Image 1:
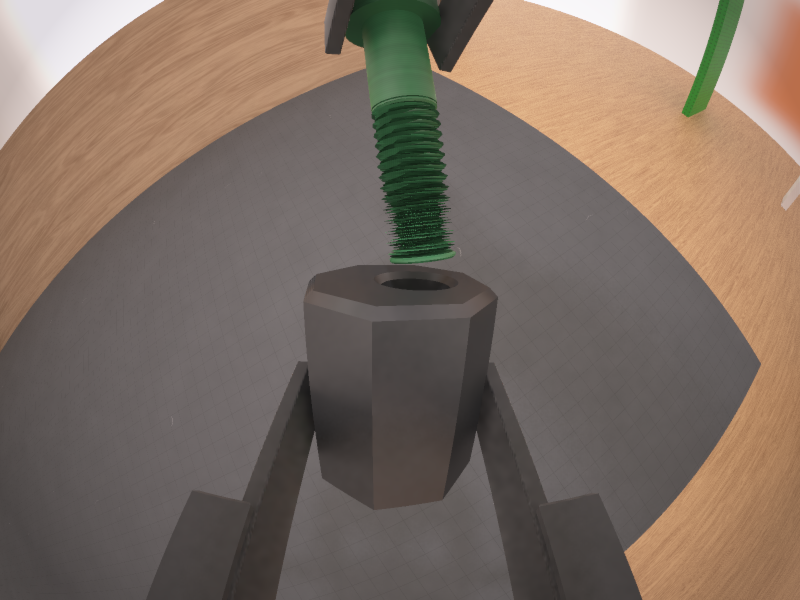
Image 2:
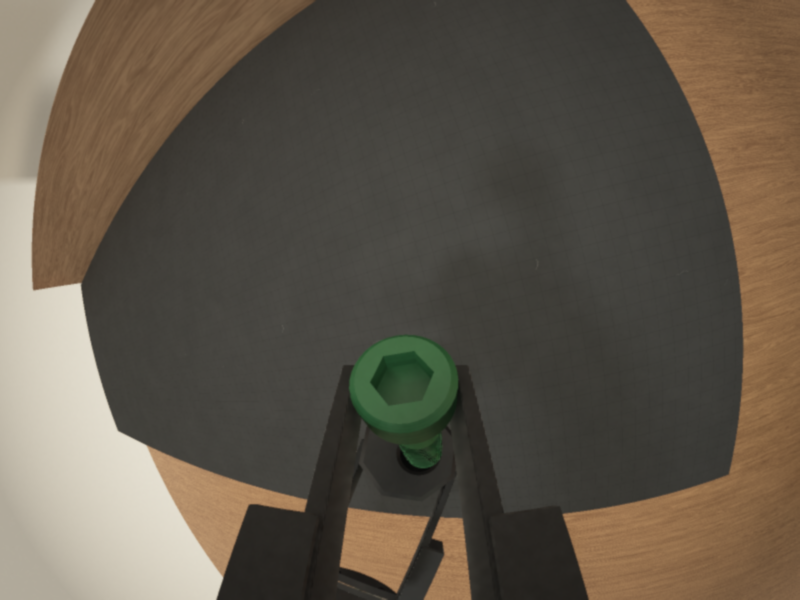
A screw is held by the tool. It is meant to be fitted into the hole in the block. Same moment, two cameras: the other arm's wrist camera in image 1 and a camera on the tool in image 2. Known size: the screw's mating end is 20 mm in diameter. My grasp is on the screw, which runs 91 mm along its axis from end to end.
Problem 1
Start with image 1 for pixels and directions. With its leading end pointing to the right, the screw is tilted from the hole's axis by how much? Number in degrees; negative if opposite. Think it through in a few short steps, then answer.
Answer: Leading end at (422, 259)
50 mm back along its center line: (402, 95)
If it were straight, that would be at (429, 90)
The difference has a component of 27.2 px to the left
At about 3.45 px/mm, that's 27.2 / 3.45 = 7.9 mm
Its tail end leans asin(7.9 / 50) = 9° that way, so its leading end points to the right
Answer: +9
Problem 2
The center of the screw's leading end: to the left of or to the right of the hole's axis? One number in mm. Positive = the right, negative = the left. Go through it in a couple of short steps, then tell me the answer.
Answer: Leading end at (422, 259), hole at (416, 279)
Gap along the axis ≈ 5.9 mm
Pushed straight in, it lands at (421, 278)
Its miss has a component of 5.7 px to the right
Scale that way ≈ 3.43 px/mm
Offset = 5.7 / 3.43 = 1.7 mm
Answer: +1.7
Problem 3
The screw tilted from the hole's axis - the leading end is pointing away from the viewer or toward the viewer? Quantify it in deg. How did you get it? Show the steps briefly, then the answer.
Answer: If it were straight, the screw would be seen about 81° from end-on
It's seen about 84° from end-on
Its tail end leans 84 - 81 = 3° away from the viewer, so its leading end points toward the viewer
Answer: Toward, 3°
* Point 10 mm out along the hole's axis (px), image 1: (417, 245)
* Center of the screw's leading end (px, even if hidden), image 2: (423, 450)
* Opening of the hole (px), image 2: (418, 453)
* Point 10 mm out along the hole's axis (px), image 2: (419, 451)
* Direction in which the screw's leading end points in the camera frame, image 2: [0.13, 0.63, 0.76]
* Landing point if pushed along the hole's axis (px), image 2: (422, 452)
